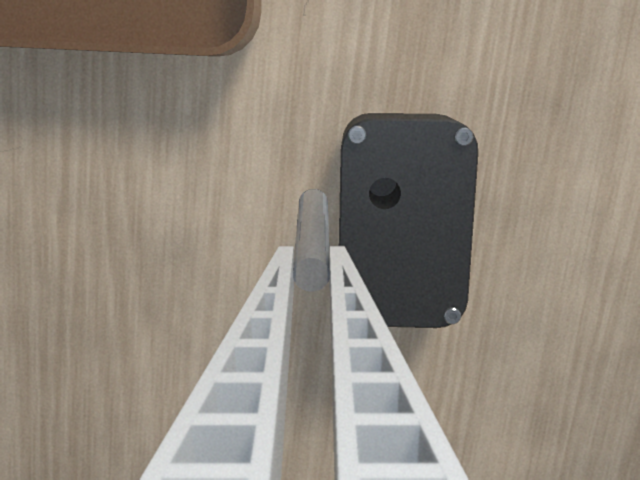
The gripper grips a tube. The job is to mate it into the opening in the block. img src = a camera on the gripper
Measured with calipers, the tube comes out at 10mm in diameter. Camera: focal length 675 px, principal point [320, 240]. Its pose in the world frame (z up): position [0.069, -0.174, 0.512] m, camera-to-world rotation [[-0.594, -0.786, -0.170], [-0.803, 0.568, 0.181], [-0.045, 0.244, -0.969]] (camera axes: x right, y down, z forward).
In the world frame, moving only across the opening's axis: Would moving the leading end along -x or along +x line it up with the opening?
-x
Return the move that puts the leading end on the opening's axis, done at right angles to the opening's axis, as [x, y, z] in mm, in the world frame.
[-12.5, -21.3, 0.0]
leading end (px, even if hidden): [313, 201]
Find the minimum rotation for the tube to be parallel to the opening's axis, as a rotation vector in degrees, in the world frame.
[4, 9, 0]
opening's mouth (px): [384, 193]
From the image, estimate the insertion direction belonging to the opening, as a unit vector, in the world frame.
[0.00, 0.00, -1.00]
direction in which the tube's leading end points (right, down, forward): [0.00, -0.40, 0.92]
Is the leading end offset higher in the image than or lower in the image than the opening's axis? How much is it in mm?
2.6 mm lower
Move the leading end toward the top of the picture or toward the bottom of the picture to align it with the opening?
up
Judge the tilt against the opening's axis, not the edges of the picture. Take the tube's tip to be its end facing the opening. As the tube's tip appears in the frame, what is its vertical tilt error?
Tip tilted up
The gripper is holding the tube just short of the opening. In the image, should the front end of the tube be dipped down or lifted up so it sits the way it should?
down
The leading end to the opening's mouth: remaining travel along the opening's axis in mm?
Can't tell exactly from nearly end-on: about 0 to 23 mm. A side view would settle it.
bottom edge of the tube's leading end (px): [313, 213]
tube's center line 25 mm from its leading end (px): [312, 229]
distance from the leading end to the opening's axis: 24.7 mm
